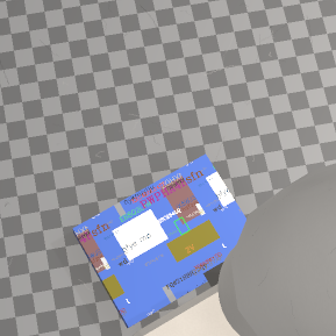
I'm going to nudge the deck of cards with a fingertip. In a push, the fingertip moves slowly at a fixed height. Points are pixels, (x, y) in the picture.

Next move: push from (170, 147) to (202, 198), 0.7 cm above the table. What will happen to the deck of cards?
It slides, and turns clockwise by about 25° (seen from above).
